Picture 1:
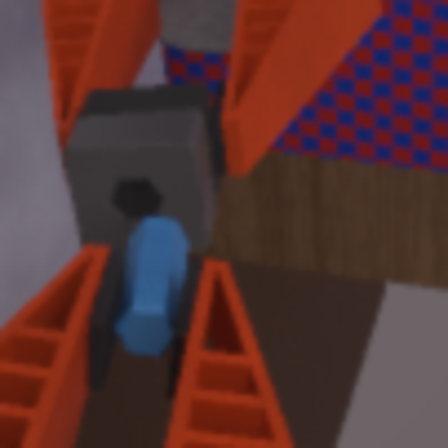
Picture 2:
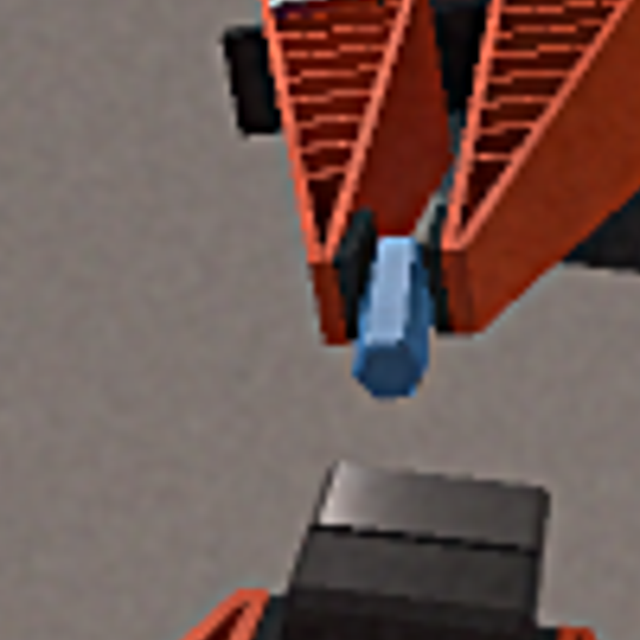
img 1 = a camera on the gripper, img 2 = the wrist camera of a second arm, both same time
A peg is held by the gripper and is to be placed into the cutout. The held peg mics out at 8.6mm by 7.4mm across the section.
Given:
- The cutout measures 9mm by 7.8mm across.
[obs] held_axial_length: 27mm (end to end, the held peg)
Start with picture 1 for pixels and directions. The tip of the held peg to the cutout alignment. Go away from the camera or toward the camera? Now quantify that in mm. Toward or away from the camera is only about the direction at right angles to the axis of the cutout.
Away, 10.6 mm
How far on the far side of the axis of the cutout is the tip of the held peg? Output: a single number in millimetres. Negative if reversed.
-10.6
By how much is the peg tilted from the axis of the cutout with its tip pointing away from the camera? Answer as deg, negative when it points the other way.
6
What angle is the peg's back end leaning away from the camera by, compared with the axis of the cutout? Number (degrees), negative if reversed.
-6
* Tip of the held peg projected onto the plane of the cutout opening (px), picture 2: (353, 484)
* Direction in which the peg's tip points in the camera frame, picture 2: [-0.03, 0.60, -0.80]
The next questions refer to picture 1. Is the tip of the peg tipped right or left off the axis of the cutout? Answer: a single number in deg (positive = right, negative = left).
-3
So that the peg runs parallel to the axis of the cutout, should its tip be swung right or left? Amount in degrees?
Right, 3°
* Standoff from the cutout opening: 25.0 mm
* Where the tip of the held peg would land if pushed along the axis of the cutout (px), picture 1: (179, 156)
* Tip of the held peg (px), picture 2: (389, 373)
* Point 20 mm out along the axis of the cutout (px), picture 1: (117, 267)
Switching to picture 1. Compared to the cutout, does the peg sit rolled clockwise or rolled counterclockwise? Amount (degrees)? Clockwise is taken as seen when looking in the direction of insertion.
Clockwise, 12°
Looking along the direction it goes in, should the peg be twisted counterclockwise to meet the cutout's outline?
Yes.
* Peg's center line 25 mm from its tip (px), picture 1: (147, 327)
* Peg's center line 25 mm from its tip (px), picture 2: (401, 267)
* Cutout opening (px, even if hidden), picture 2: (432, 562)
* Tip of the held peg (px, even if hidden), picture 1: (159, 238)
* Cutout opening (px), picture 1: (136, 201)
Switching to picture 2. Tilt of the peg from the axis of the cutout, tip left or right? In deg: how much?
Right, 6°
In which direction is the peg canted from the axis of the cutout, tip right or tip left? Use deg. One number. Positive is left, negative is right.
-6
